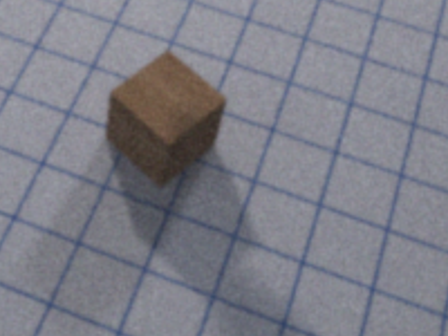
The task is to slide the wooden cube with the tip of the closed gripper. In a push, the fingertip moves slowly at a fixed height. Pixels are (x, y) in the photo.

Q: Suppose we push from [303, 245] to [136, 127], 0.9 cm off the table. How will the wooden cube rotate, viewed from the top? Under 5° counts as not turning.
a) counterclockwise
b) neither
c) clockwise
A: c
